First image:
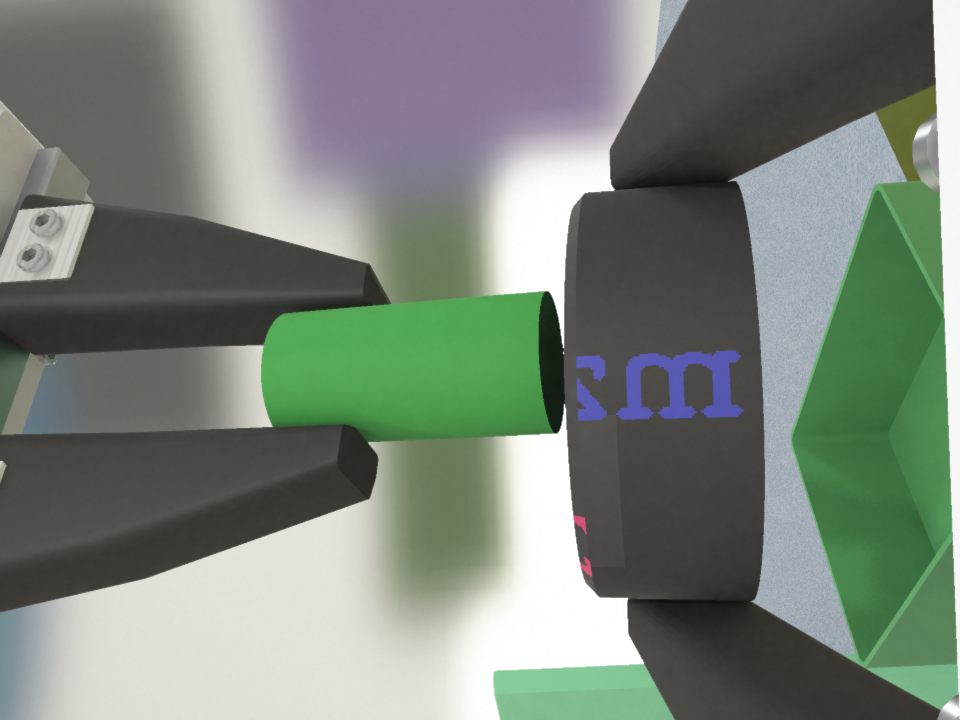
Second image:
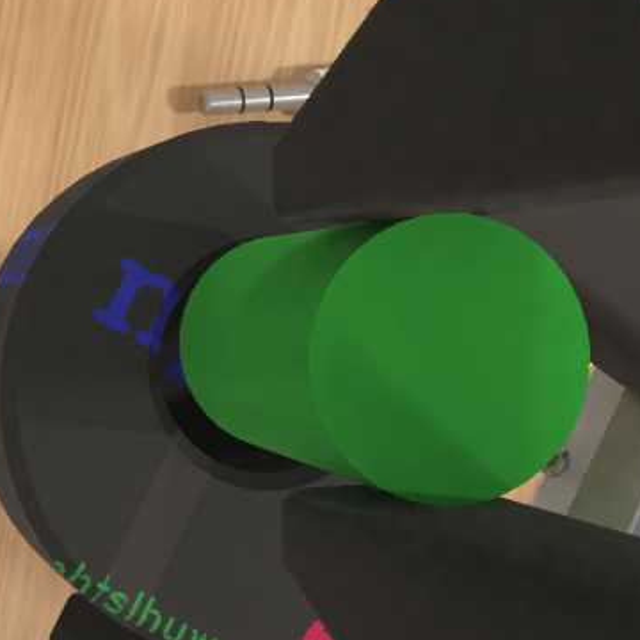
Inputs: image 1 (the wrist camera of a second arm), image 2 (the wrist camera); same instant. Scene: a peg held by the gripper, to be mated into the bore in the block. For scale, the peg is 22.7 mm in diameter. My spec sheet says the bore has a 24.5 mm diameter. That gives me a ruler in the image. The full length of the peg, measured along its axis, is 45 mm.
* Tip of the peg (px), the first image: (552, 362)
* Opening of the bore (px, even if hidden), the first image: (585, 374)
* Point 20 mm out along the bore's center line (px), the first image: (459, 378)
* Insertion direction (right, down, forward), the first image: [0.98, -0.04, -0.21]
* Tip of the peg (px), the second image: (283, 342)
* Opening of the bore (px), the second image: (271, 363)
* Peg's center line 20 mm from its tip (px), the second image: (345, 348)
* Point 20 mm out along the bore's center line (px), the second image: (340, 372)
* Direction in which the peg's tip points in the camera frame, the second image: [-0.13, 0.00, 0.99]
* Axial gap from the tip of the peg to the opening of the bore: 0.0052 m
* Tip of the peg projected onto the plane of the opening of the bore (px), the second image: (267, 340)
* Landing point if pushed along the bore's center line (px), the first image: (585, 360)
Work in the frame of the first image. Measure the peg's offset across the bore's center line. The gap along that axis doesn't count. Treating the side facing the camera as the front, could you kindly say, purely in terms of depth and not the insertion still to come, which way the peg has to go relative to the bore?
Toward the front
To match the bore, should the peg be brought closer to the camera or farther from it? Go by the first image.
Closer
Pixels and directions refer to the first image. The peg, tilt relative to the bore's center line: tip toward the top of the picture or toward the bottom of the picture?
Up
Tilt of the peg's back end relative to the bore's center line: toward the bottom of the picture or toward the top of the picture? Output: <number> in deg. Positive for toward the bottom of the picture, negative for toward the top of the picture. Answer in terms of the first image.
1.6
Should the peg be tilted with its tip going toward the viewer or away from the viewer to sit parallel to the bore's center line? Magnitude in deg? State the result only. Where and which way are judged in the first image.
3.1 deg away
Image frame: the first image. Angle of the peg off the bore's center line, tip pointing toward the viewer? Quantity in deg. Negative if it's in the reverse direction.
3.1
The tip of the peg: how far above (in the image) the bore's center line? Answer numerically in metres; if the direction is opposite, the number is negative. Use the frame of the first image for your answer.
0.0021
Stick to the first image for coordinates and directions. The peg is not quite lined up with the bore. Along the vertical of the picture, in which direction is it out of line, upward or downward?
Upward
